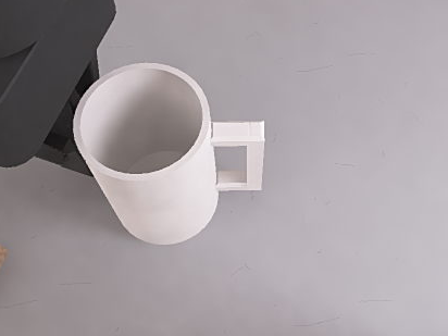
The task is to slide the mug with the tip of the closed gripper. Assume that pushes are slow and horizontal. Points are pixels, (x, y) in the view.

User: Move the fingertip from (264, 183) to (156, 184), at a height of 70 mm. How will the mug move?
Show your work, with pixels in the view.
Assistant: In the view, it goes mostly left.
The center of mass is at (168, 166). Projected to the push's height, it's at (161, 144).
The push's line passes below the center of mass.
Pushing left, below the center of mass, turns it clockwise.
Answer: It slides, and turns clockwise by about 30° (seen from above).
